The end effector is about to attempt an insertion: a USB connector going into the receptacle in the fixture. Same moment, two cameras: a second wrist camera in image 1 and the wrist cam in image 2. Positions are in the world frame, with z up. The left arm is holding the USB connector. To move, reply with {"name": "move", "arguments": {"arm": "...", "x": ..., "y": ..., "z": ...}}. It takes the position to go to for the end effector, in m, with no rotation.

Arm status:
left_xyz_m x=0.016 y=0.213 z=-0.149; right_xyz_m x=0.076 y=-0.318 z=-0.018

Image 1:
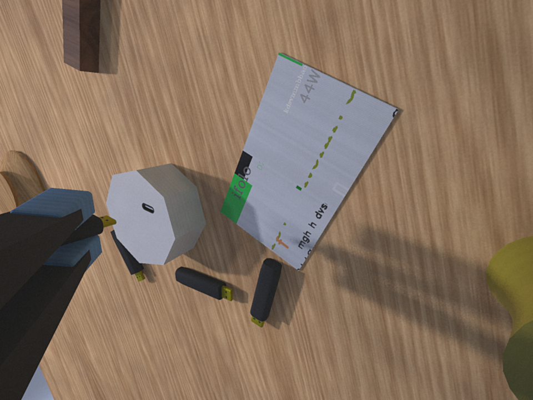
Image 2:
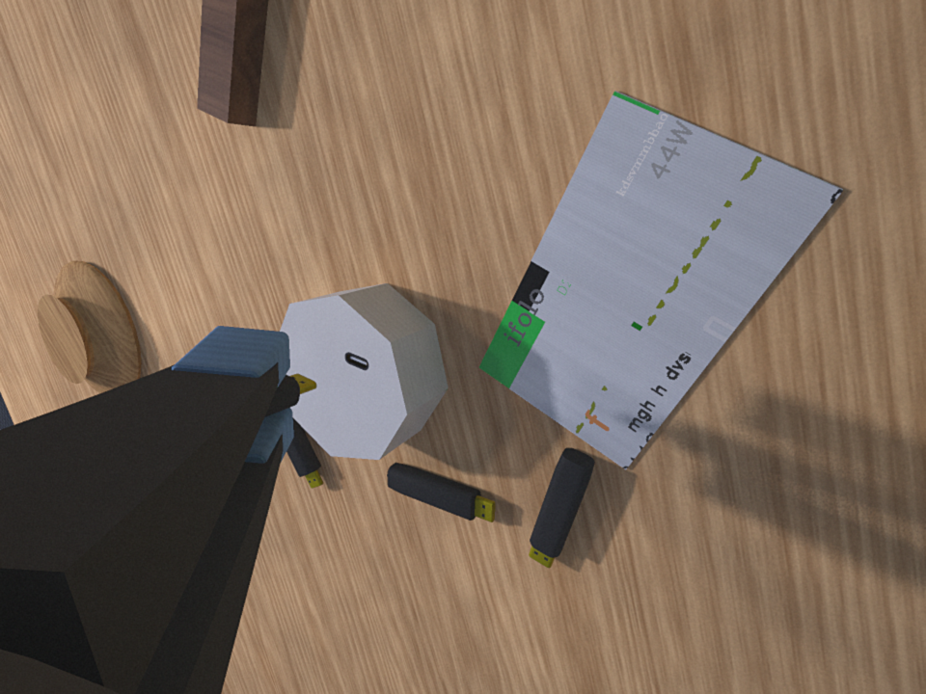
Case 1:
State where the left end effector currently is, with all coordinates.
x=0.016 y=0.213 z=-0.149
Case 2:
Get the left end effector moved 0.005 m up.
{"name": "move", "arguments": {"arm": "left", "x": 0.016, "y": 0.213, "z": -0.144}}
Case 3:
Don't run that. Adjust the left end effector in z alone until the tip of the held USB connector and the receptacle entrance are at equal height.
{"name": "move", "arguments": {"arm": "left", "x": 0.016, "y": 0.213, "z": -0.170}}
